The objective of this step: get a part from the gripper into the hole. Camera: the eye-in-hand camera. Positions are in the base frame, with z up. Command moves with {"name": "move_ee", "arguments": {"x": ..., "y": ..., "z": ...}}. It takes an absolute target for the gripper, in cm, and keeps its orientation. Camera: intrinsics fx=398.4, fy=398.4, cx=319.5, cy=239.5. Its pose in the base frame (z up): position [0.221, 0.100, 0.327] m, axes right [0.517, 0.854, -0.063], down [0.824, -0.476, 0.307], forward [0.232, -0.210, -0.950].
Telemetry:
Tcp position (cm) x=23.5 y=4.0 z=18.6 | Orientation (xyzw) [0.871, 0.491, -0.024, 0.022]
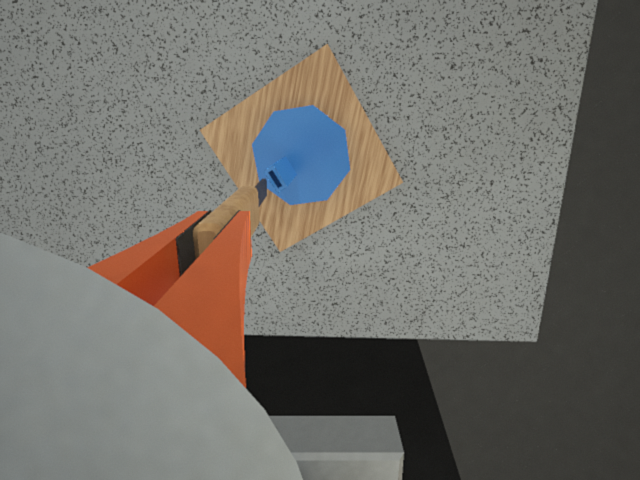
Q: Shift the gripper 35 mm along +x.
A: {"name": "move_ee", "arguments": {"x": 27.0, "y": 4.0, "z": 18.6}}
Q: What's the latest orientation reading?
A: [0.871, 0.491, -0.024, 0.022]
